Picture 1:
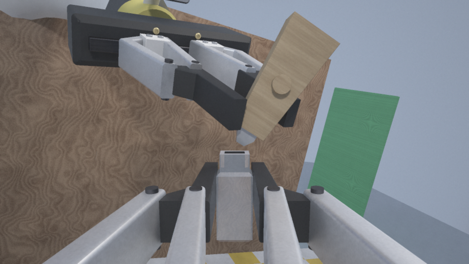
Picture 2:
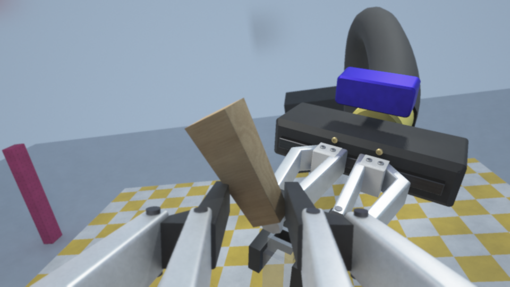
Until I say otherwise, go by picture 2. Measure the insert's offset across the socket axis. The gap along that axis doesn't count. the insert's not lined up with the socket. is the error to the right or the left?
to the left

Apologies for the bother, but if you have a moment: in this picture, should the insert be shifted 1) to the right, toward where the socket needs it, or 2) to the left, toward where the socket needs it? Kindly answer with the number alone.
1

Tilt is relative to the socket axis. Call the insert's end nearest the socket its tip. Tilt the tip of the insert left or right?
Left

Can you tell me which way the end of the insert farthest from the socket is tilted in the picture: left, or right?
Left

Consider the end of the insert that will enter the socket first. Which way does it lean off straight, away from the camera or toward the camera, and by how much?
Toward the camera, 14°

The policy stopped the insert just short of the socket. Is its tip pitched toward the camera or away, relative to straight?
Its tip is pitched toward the camera.

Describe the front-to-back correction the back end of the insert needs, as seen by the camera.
Leaning toward the camera

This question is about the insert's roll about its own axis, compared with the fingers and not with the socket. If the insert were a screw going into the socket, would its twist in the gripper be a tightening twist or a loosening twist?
It would be a tightening twist of 31 degrees.

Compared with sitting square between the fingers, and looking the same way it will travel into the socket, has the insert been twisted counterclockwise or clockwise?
clockwise

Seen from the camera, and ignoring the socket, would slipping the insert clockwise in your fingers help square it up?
No

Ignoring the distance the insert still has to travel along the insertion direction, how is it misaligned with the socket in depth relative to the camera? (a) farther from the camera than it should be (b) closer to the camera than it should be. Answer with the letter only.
b

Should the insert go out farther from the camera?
Yes
